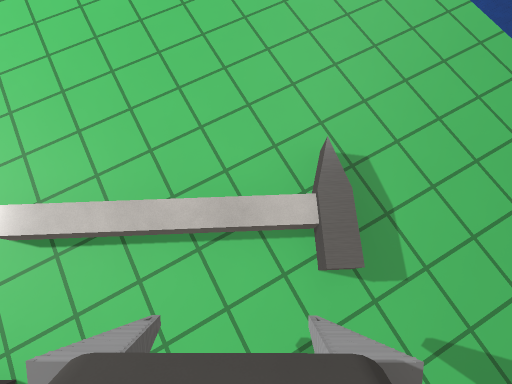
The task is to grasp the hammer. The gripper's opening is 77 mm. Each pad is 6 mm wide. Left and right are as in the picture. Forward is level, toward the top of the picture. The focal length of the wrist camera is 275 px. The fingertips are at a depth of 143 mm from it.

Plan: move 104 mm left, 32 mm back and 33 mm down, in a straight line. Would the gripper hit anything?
No

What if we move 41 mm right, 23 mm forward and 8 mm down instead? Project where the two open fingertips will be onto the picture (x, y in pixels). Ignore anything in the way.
(241, 274) and (374, 274)

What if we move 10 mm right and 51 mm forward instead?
(187, 223) and (320, 223)

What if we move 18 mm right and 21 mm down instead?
(202, 315) and (332, 316)

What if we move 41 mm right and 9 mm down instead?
(240, 318) and (379, 318)

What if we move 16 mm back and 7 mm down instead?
(160, 351) and (306, 352)

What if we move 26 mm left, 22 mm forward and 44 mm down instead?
(146, 277) and (257, 277)
